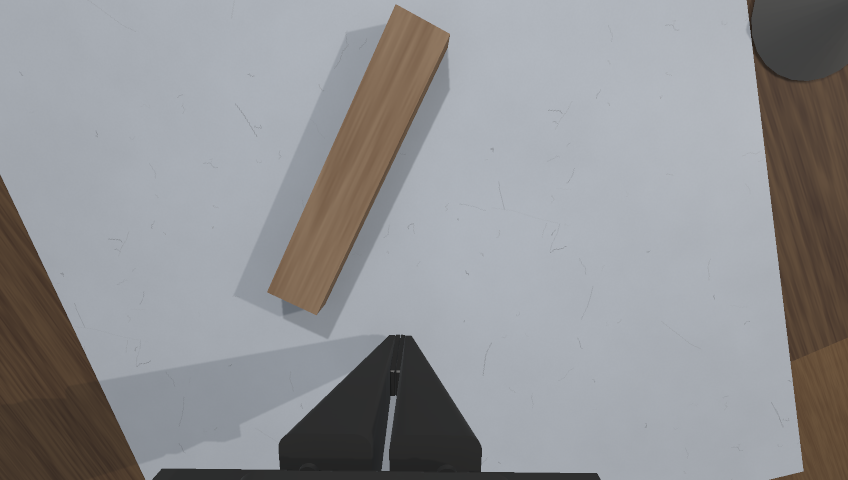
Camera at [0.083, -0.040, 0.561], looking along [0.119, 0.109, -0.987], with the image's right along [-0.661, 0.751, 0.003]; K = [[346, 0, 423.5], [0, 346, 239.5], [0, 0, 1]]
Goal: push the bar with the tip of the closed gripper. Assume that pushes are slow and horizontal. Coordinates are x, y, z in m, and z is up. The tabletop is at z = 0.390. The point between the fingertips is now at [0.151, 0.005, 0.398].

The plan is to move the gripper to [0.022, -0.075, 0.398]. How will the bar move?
It slides along with almost no turn.

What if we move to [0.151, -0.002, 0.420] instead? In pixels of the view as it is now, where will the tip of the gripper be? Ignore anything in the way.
[385, 358]

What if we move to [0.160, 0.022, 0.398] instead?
[414, 379]
